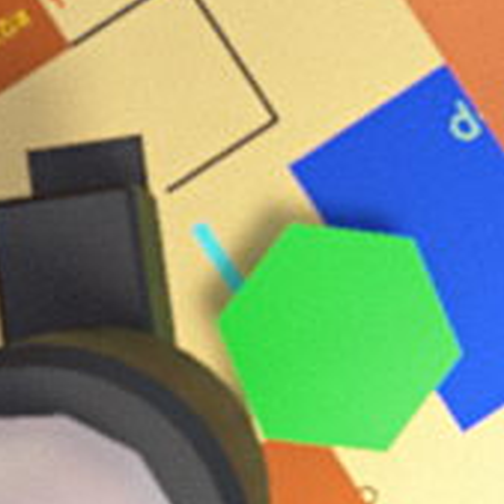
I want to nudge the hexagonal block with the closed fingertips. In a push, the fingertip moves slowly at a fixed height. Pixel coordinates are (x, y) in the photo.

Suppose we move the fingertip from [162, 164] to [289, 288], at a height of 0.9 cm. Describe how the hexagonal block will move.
It slides along with almost no turn.
